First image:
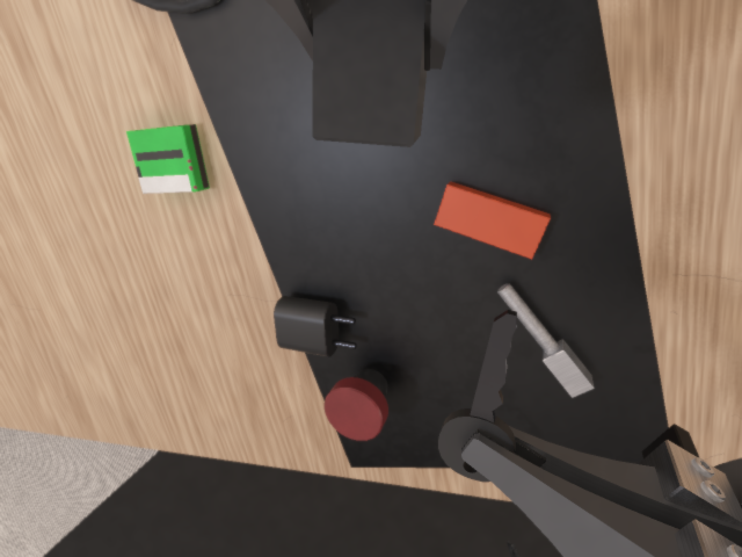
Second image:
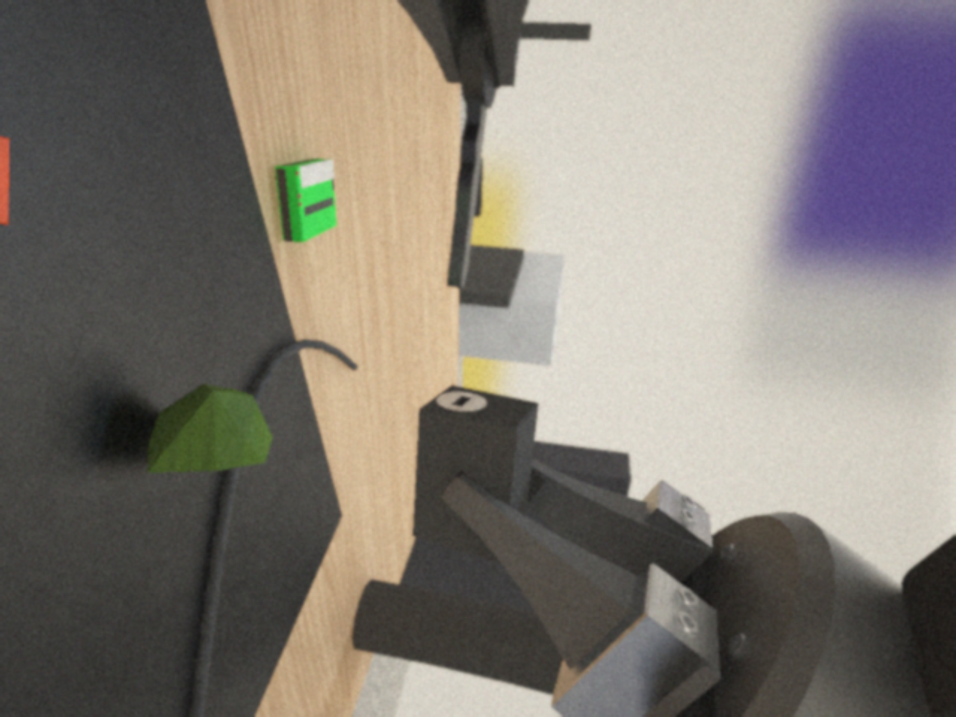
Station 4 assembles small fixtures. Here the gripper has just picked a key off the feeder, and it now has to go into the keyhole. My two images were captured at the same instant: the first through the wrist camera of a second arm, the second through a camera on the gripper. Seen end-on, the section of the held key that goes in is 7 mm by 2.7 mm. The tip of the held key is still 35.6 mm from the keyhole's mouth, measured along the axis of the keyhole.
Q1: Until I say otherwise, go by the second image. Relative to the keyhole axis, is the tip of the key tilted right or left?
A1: left
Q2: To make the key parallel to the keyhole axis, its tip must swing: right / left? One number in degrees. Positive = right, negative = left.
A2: 2.9
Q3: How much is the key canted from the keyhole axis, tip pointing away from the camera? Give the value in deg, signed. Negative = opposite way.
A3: -2.5
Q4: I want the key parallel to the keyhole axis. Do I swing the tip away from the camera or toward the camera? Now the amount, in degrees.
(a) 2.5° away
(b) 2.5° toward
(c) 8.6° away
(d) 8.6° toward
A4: a
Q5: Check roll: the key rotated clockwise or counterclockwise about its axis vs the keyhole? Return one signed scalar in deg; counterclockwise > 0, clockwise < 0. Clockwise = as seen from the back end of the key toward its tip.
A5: 12.2
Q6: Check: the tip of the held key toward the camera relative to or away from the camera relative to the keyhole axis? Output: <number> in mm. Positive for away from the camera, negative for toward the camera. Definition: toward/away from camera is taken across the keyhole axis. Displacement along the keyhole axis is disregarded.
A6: -36
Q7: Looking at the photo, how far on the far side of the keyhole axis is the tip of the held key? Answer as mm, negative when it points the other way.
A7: -36
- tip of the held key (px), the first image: [512, 312]
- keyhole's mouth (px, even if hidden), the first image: [379, 137]
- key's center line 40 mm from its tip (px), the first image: [475, 446]
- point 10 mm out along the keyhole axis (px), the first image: [377, 181]
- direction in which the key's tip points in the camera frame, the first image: [0.12, -0.92, -0.37]
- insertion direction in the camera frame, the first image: [0.06, -0.92, -0.39]
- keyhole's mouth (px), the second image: [461, 401]
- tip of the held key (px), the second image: [454, 286]
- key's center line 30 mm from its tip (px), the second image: [476, 103]
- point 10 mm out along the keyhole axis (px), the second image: [464, 364]
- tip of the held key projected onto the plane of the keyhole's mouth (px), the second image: [442, 468]
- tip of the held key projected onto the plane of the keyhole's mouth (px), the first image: [545, 154]
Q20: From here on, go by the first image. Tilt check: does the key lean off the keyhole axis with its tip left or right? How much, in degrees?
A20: right, 3.4°
